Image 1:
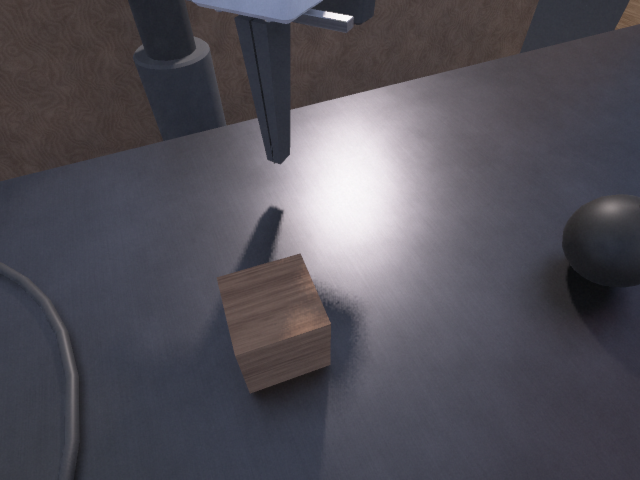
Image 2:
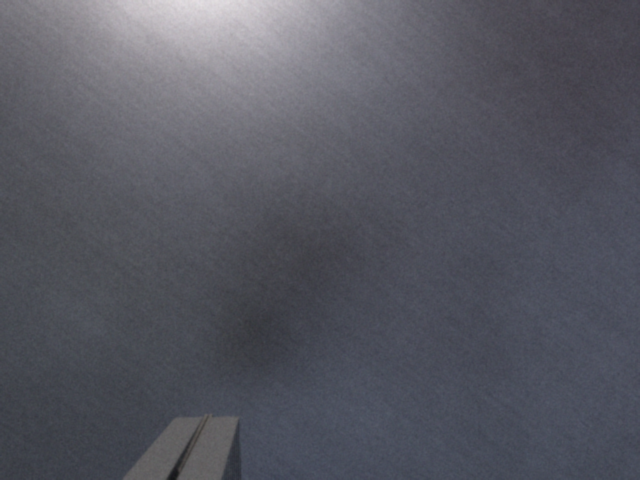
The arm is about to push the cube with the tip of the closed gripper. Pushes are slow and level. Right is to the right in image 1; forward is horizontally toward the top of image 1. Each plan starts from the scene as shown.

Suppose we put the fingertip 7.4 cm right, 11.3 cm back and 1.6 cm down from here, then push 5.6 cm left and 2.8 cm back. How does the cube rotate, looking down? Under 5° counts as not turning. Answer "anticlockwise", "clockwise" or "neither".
neither

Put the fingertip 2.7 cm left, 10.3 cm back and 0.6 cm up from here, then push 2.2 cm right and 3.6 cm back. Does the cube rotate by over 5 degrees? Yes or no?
Yes

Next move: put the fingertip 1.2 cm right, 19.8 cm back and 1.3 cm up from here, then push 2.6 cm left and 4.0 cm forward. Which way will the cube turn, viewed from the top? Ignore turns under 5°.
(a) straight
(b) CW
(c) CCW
b

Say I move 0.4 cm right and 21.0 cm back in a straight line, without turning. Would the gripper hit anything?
Yes.

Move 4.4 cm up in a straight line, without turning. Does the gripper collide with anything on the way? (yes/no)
no

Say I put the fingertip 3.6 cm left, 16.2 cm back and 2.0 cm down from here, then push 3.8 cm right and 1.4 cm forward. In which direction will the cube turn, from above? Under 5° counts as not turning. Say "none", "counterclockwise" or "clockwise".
none
